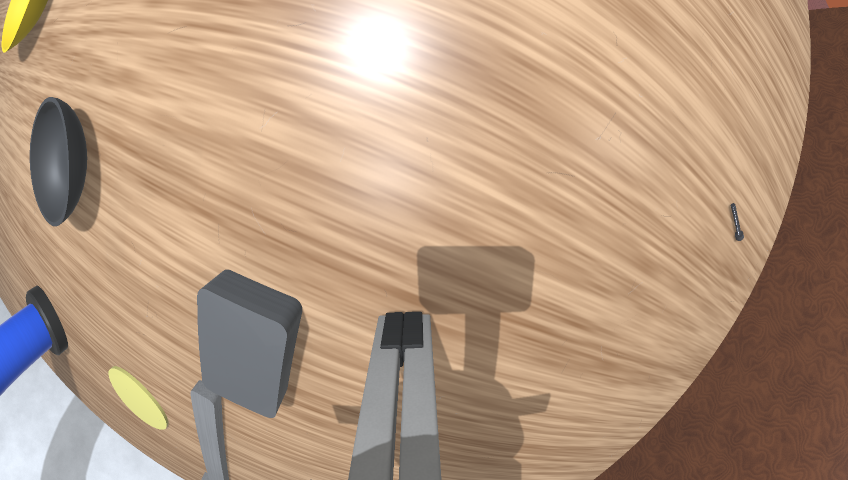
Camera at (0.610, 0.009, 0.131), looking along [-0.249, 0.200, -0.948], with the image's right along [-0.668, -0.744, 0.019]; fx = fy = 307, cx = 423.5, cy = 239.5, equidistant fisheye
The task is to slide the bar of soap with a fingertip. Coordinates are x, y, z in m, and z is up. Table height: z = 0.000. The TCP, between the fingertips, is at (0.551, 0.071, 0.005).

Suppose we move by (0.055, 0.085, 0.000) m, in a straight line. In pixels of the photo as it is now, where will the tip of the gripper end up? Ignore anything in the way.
(237, 336)

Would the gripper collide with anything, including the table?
Yes.
